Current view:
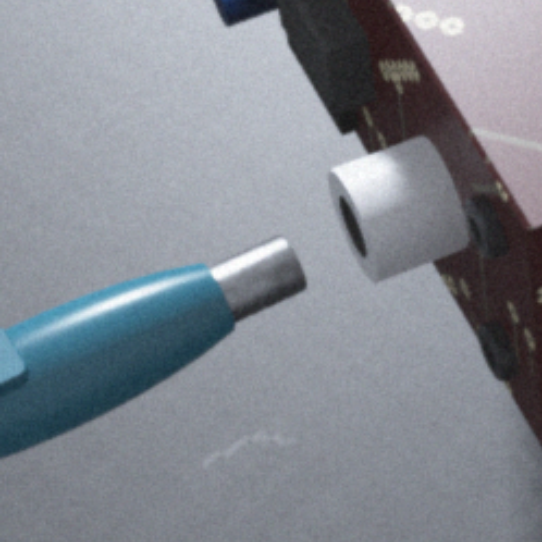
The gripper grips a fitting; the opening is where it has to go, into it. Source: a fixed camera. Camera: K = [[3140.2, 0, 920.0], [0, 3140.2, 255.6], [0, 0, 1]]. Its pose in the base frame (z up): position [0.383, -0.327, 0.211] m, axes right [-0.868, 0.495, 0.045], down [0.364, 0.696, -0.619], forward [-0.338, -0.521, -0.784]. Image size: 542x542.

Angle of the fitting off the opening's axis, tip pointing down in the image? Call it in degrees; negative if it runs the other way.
-4
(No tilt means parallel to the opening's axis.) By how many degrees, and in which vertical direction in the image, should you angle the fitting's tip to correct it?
4° down
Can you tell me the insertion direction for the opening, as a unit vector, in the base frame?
[-1.00, 0.00, 0.00]
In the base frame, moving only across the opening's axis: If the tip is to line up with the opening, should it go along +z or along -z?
+z
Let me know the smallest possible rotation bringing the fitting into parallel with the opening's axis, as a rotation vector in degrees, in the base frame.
[0, 0, -5]
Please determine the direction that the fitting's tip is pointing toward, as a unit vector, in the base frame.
[-1.00, -0.08, 0.00]
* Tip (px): [292, 262]
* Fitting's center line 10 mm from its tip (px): [147, 329]
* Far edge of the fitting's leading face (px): [286, 264]
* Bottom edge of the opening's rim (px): [365, 258]
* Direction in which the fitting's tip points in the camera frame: [0.83, -0.42, 0.38]
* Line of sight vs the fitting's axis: 78°
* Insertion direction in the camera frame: [0.87, -0.36, 0.34]
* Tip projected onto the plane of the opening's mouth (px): [354, 238]
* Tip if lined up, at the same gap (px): [291, 251]
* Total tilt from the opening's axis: 5°
